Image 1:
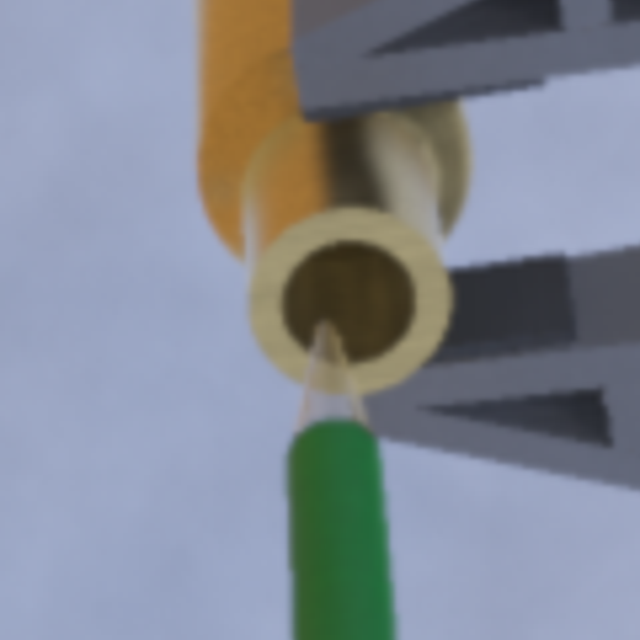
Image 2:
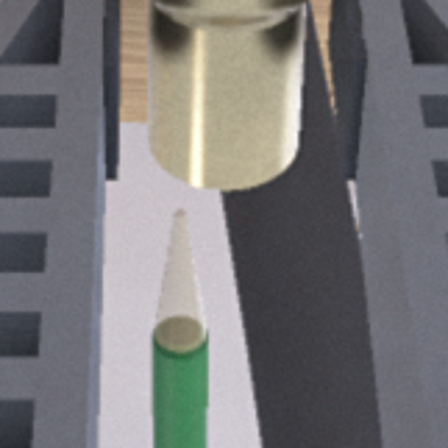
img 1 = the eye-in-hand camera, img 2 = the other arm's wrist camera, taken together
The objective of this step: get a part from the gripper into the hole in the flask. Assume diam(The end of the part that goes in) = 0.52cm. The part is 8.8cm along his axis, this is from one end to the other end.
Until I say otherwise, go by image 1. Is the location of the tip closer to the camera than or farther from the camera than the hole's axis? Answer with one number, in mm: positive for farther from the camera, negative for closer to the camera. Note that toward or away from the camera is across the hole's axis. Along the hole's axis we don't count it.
-3.5
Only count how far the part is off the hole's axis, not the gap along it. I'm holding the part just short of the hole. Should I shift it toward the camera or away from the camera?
I should shift it away from the camera.
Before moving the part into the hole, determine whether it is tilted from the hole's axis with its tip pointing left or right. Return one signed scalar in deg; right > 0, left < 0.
1
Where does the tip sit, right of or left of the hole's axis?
left
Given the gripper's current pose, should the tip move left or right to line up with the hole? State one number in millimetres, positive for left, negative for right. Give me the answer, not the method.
-1.6
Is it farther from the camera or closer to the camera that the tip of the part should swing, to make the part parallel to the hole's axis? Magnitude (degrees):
0 deg
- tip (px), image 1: [325, 329]
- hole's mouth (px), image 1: [348, 303]
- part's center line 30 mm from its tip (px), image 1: [340, 571]
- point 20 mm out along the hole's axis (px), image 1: [363, 445]
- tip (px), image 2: [180, 213]
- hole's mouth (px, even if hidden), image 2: [222, 136]
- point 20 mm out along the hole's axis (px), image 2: [217, 292]
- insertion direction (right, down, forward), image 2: [0.00, -0.82, -0.57]
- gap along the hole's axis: 10.8 mm
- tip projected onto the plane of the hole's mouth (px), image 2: [181, 126]
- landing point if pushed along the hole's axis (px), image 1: [319, 256]
